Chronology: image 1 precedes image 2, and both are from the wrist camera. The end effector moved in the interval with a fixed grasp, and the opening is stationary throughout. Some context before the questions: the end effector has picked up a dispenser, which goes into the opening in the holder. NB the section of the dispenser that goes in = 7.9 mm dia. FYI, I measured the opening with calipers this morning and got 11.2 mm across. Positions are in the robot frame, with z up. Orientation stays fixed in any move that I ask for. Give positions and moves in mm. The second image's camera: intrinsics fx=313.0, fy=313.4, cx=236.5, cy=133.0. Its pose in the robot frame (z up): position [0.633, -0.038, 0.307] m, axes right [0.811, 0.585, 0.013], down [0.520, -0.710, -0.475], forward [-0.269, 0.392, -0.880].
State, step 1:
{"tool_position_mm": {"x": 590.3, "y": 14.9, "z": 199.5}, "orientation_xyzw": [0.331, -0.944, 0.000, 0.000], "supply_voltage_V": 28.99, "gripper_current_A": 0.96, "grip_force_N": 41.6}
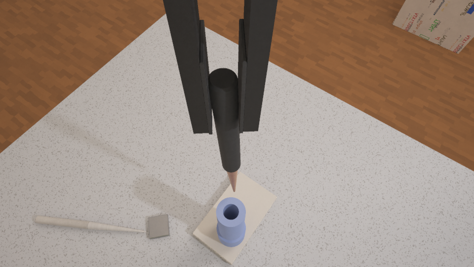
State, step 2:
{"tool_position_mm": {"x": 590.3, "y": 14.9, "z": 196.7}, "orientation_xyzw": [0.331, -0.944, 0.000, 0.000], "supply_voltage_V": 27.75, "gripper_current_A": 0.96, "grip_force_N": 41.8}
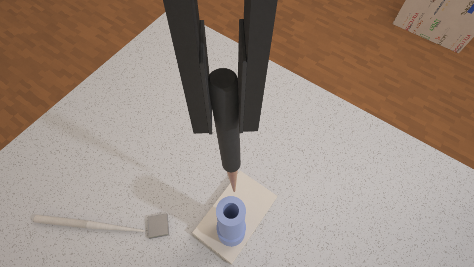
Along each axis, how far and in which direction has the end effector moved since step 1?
{"x": 0.0, "y": 0.0, "z": -2.8}
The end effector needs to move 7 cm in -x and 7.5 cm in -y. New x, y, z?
{"x": 520.3, "y": -60.1, "z": 196.7}
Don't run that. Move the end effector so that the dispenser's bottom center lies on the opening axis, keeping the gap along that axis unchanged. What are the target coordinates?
{"x": 596.8, "y": 2.1, "z": 196.7}
